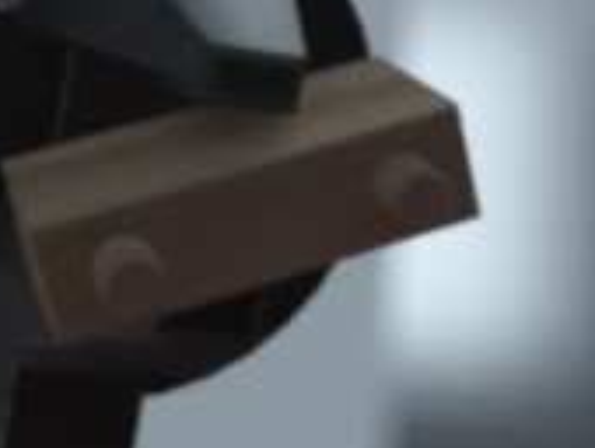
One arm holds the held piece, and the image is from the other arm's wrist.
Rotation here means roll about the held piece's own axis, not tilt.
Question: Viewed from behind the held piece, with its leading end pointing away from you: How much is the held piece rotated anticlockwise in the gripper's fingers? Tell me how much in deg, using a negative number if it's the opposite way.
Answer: -24
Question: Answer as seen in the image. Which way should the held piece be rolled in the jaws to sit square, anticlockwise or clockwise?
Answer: clockwise
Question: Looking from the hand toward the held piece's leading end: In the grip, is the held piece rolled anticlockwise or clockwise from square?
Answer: clockwise
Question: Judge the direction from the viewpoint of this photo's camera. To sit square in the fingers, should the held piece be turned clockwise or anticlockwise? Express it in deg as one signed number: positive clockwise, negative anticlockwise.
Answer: 24
